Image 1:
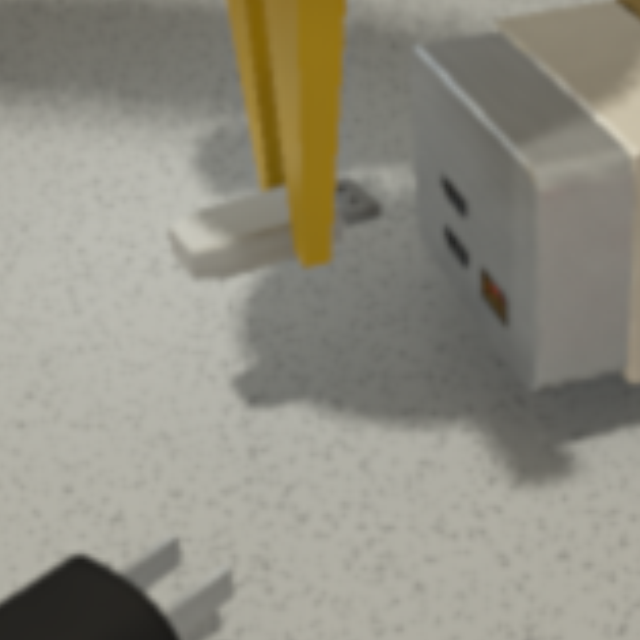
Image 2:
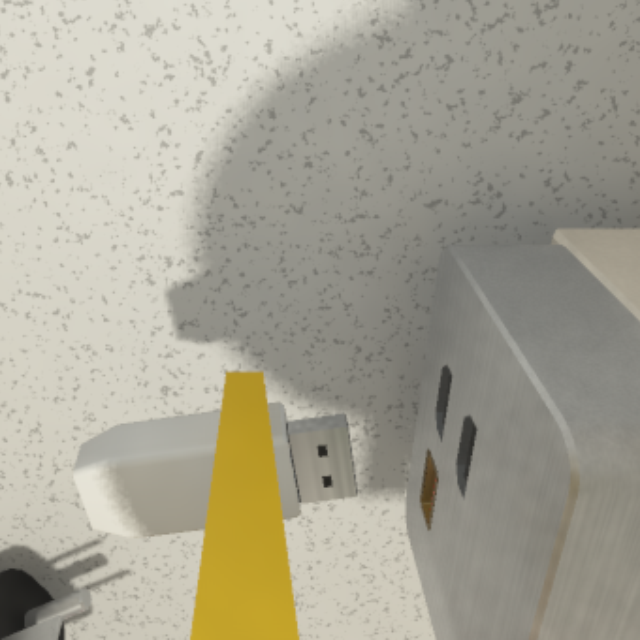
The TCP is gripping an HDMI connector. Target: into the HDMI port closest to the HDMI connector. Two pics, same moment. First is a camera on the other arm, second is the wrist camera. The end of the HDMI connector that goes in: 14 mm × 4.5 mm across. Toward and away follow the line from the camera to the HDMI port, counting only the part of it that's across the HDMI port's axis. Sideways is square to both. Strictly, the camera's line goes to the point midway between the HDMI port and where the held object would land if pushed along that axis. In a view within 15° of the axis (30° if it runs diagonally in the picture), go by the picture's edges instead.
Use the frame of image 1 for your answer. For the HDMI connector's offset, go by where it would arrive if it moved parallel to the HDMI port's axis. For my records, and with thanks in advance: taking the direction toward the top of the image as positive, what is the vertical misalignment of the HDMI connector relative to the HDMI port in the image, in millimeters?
+3.5 mm
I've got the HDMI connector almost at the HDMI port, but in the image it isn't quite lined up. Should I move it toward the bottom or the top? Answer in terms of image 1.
bottom
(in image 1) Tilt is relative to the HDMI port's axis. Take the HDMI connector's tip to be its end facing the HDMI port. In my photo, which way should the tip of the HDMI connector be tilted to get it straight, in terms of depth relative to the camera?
Toward the camera
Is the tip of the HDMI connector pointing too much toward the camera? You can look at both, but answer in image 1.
No
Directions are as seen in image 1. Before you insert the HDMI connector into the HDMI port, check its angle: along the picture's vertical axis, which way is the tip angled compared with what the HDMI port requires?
Up
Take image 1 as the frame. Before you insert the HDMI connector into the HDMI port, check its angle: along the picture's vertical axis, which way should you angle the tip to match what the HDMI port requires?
Down
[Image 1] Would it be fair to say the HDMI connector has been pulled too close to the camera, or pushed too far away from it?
pushed
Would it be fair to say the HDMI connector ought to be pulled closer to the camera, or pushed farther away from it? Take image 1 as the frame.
pulled
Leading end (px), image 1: (366, 199)
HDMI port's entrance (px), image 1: (454, 197)
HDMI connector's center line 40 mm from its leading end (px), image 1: (186, 251)
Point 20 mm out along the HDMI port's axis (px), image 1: (363, 216)
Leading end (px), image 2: (351, 450)
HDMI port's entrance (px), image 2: (464, 453)
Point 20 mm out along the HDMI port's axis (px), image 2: (337, 453)
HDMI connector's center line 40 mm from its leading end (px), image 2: (94, 485)
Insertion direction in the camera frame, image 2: [1.00, 0.00, 0.00]
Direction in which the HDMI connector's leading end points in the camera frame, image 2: [0.99, -0.16, -0.06]
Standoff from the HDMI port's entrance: 18.4 mm
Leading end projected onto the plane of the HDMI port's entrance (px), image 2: (472, 450)
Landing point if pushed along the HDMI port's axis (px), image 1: (449, 182)
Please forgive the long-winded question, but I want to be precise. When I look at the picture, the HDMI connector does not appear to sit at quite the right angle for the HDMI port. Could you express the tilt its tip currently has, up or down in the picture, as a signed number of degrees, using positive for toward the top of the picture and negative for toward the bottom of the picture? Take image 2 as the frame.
+7°
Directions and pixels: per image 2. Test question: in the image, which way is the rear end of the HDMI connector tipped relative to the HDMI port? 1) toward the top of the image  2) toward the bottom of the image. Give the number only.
2
